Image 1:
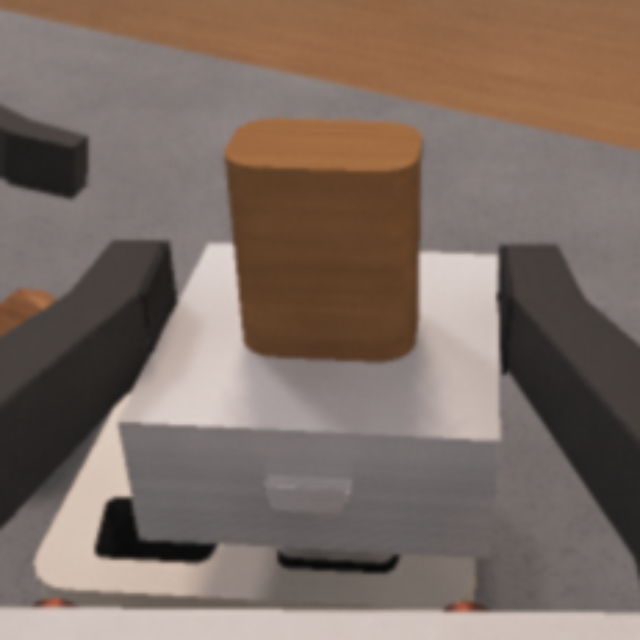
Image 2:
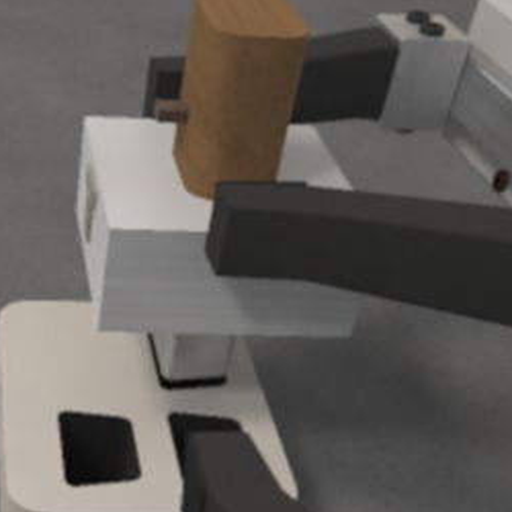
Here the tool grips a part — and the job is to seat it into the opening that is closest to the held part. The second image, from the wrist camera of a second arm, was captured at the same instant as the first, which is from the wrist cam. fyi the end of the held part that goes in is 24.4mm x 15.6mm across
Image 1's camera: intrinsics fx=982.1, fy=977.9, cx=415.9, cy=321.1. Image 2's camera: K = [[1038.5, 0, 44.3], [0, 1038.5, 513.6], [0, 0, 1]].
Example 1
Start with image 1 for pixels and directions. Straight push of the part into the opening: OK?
Yes. It's lined up and straight, so push it straight in.
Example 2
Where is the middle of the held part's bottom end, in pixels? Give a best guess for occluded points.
[340, 528]
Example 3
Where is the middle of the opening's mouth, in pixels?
[340, 538]
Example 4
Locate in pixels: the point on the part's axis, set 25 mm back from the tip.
[336, 417]
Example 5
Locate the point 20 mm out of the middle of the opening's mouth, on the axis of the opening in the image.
[337, 451]
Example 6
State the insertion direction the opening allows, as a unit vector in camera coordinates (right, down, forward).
[-0.01, 0.84, 0.53]
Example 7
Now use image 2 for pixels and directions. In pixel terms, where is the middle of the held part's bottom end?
[188, 350]
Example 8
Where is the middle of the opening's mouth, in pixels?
[186, 359]
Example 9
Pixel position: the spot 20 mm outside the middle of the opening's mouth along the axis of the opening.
[200, 282]
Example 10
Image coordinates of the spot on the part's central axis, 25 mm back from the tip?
[206, 251]
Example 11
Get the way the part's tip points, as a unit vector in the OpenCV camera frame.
[-0.06, 0.73, 0.68]
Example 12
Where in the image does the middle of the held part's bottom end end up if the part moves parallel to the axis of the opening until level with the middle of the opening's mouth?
[186, 359]
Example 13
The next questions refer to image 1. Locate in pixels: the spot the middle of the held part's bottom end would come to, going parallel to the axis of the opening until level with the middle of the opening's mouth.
[341, 538]
